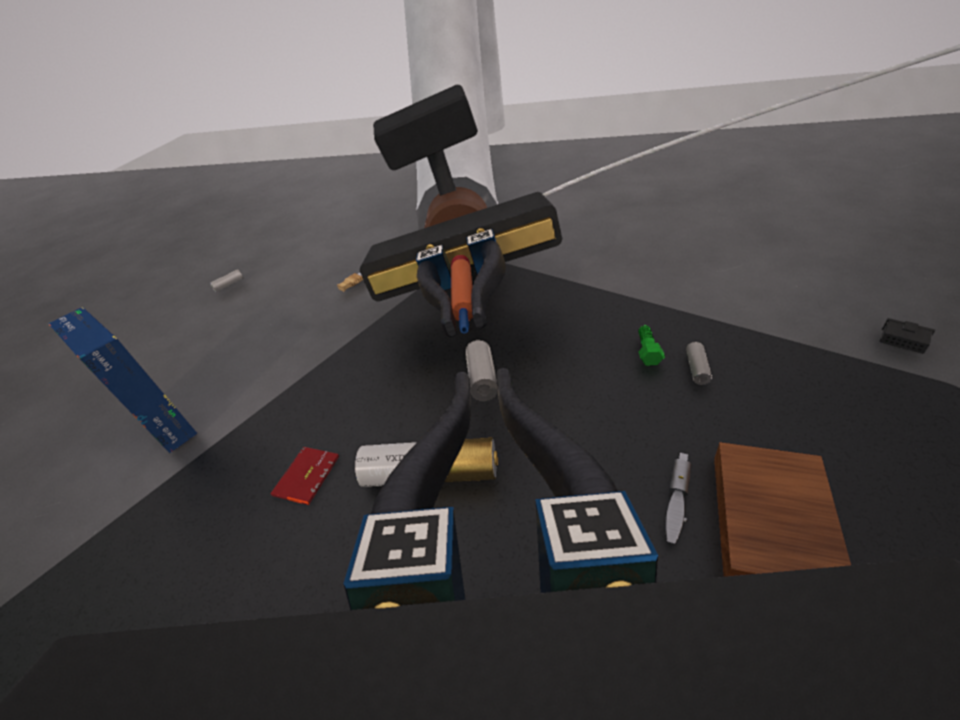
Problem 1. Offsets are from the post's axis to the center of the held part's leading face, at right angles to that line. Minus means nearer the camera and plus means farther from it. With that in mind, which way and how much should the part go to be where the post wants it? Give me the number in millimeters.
+1.3 mm
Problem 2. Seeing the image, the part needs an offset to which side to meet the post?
The left
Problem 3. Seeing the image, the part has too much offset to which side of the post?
The right
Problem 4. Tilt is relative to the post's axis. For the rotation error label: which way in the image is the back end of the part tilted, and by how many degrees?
Right, 2°
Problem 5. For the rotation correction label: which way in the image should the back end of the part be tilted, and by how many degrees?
Left, 2°
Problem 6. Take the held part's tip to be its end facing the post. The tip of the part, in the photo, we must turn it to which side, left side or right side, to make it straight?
right
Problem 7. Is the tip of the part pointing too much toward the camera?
Yes
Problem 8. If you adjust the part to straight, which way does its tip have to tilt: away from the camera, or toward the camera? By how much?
Away from the camera, 3 degrees
